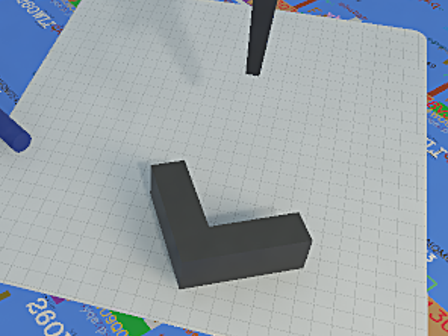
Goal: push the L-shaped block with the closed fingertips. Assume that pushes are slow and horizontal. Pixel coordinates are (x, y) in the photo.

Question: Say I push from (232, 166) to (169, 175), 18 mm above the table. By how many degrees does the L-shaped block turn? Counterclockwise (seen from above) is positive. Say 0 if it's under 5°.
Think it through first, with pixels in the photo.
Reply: In the photo, it goes mostly left.
The center of mass is at (212, 232). Projected to the push's height, it's at (213, 227).
The push's line passes above the center of mass.
Pushing left, above the center of mass, turns it counterclockwise.
Answer: 17
